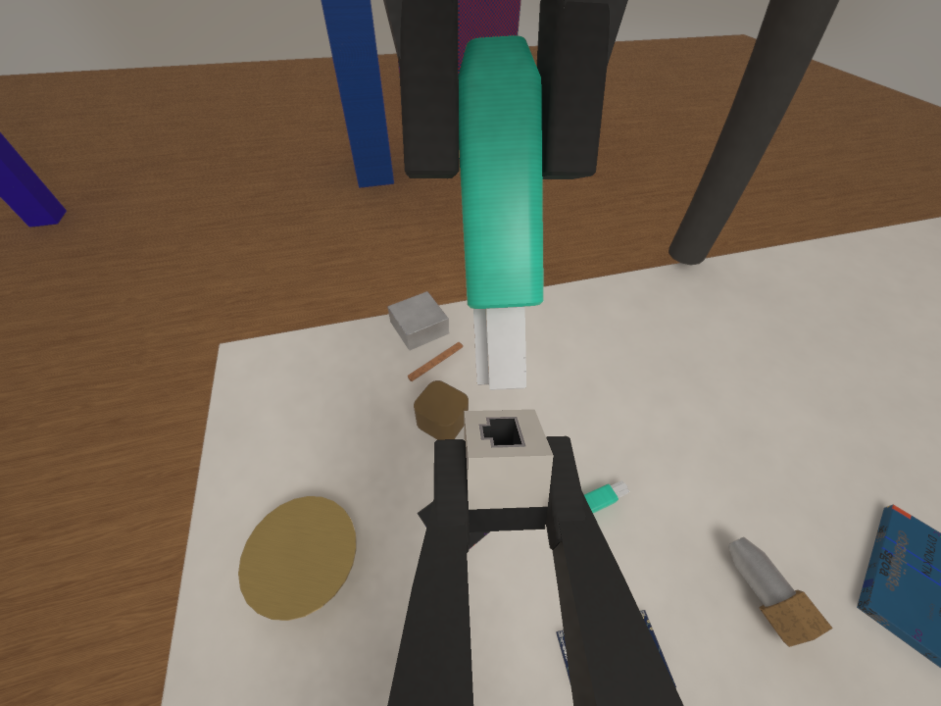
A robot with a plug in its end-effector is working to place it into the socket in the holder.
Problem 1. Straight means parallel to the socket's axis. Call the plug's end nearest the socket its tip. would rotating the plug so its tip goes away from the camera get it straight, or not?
yes
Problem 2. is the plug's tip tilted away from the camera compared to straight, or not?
no
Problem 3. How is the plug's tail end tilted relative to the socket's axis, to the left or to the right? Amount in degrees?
Left, 4 degrees
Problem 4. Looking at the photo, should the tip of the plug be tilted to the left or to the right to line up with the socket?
To the left.
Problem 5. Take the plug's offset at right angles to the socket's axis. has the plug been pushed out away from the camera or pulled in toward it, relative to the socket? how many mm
pulled in toward the camera, 18.9 mm
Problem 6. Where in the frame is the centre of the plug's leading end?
(505, 380)
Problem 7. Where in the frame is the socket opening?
(504, 431)
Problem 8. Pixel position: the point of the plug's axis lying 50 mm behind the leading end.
(495, 92)
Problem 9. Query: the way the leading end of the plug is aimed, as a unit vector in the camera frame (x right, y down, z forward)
[0.05, 0.97, 0.22]
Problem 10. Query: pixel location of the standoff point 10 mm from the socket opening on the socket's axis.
(506, 398)
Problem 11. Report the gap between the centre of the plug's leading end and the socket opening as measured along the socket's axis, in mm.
24.7 mm
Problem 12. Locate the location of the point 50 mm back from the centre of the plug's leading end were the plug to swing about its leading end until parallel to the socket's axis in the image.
(519, 70)
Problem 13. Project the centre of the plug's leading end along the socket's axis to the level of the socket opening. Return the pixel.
(500, 480)
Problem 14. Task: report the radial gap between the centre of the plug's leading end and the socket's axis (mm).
18.9 mm
